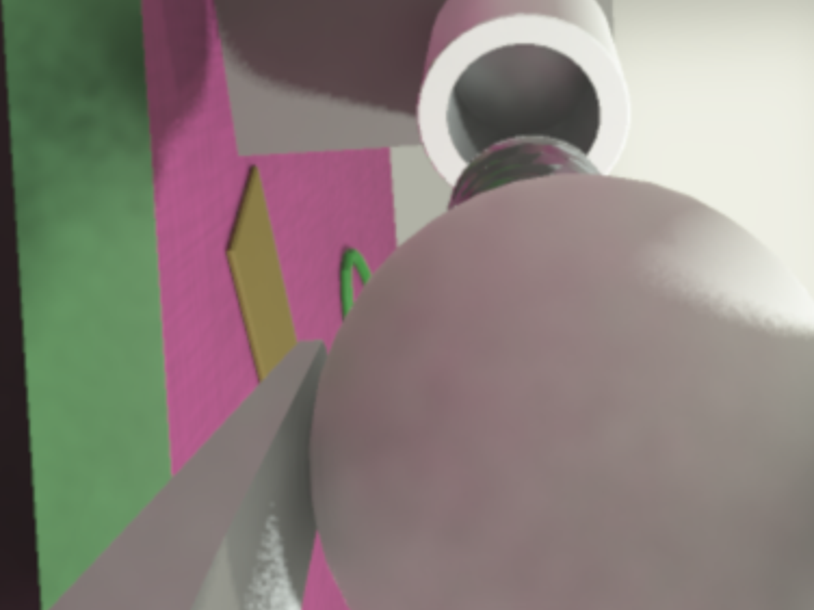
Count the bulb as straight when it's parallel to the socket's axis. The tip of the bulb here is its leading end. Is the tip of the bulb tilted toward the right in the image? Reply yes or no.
no

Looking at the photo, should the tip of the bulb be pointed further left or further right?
It should be pointed further right.

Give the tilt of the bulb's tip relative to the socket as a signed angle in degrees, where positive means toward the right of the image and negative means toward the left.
-5°

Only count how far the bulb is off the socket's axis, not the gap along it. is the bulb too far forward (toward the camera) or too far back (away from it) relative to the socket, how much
too far back, 5.2 mm

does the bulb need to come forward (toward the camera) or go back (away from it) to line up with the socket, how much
forward, 5.2 mm

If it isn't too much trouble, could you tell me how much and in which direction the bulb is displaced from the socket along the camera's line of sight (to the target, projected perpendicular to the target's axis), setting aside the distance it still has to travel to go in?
5.2 mm away from the camera
